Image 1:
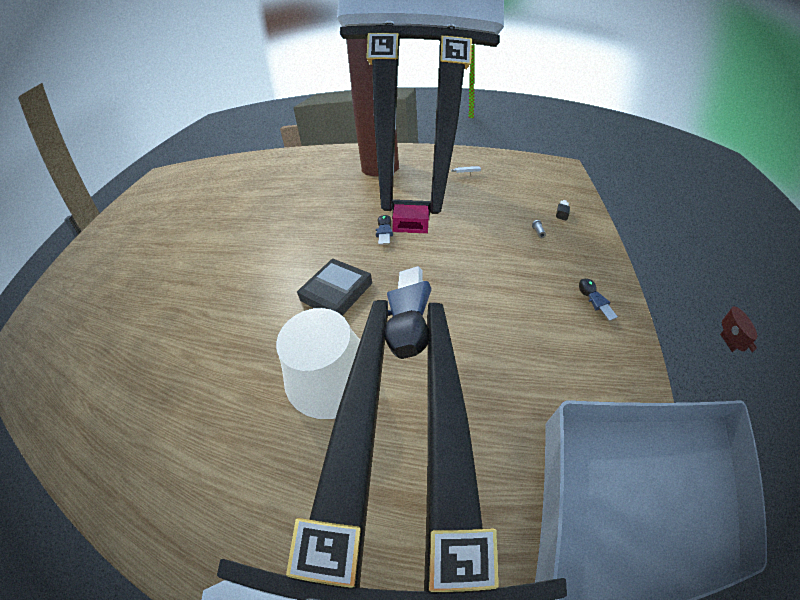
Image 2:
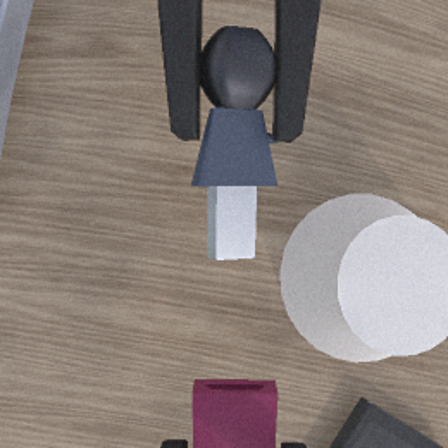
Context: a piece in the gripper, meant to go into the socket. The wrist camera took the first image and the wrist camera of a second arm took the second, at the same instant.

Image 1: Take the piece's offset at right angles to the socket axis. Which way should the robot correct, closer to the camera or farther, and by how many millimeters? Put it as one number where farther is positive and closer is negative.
-11 mm

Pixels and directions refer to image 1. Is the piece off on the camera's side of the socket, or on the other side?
the other side

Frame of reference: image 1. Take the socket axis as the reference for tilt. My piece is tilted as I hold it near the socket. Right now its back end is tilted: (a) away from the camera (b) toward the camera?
b

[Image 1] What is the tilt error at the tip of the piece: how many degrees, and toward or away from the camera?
2° away from the camera

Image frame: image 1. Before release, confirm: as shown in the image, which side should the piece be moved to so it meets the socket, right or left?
Left

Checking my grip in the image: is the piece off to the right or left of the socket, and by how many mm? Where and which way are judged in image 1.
Right, 1 mm

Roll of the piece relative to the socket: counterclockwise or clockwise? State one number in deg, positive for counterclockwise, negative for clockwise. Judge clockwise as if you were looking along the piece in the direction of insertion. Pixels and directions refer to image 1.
23
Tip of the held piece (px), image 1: x=410, y=271
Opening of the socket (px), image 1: x=410, y=225
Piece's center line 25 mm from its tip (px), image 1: x=408, y=301
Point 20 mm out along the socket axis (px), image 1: x=409, y=243
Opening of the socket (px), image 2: x=235, y=386
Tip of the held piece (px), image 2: x=233, y=258
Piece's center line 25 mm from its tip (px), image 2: x=235, y=154
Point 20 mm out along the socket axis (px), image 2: x=236, y=303
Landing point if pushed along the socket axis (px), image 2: x=231, y=370
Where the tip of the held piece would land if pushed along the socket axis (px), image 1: x=411, y=242

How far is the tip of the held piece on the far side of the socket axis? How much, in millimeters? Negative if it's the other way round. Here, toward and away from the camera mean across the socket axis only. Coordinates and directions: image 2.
11

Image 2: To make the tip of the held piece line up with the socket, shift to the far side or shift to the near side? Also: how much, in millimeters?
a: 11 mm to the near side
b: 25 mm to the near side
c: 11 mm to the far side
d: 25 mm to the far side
a
